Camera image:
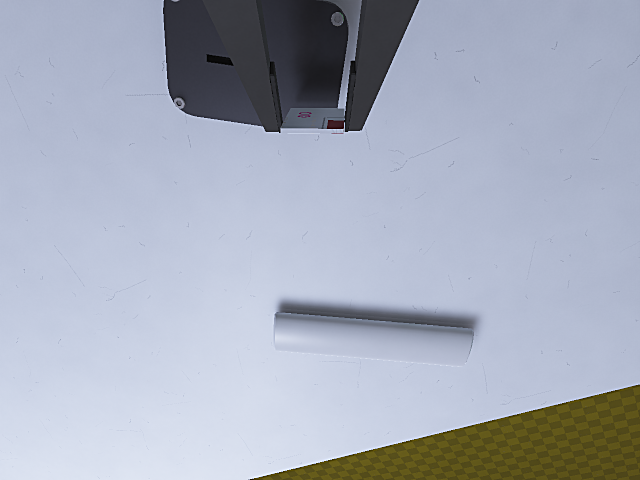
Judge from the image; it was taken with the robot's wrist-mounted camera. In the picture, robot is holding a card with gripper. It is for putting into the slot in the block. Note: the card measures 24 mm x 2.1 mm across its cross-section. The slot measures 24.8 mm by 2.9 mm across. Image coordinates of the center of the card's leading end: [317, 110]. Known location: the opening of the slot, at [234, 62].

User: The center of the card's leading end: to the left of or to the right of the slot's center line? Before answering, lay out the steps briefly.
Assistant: Leading end at [317, 110], slot at [234, 62]
Gap along the axis ≈ 6.4 mm
Pushed straight in, it lands at [318, 107]
Its miss has a component of 81.7 px to the right
Scale that way ≈ 2.21 px/mm
Offset = 81.7 / 2.21 = 37.0 mm
Answer: Right
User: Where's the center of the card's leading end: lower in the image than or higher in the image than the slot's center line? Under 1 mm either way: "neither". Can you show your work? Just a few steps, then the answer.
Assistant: Leading end at [317, 110], slot at [234, 62]
Gap along the axis ≈ 6.4 mm
Pushed straight in, it lands at [318, 107]
Its miss has a component of 43.8 px toward the bottom of the picture
Scale that way ≈ 2.35 px/mm
Offset = 43.8 / 2.35 = 18.6 mm
Answer: Lower
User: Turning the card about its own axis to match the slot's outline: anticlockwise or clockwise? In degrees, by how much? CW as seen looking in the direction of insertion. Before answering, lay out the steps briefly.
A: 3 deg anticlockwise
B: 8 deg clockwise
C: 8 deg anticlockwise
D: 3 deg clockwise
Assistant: Across its leading end, its midline runs from [290, 110] to [344, 110]
Matched to the slot, that would run from [291, 106] to [344, 114]
So it's rolled about 8° anticlockwise
Answer: B
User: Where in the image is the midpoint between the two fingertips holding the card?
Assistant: [313, 126]
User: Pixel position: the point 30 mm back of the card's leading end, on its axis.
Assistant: [312, 129]
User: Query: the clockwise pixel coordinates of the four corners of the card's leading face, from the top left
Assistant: [290, 107], [344, 108], [344, 113], [291, 112]
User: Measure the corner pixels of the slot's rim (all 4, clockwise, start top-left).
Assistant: [206, 54], [262, 62], [262, 70], [206, 61]
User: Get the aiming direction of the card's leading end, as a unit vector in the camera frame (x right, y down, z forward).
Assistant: [0.06, -0.51, 0.85]
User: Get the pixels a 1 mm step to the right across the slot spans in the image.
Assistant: 2.2
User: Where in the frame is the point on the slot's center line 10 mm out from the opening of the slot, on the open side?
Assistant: [228, 65]
